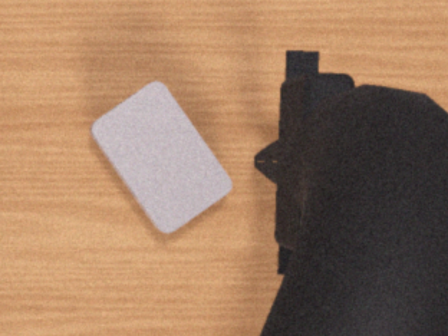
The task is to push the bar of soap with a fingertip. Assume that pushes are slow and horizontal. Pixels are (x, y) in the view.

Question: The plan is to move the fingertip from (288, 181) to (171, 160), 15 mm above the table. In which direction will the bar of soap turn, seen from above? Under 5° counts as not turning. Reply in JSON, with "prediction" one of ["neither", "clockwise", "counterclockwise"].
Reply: {"prediction": "clockwise"}
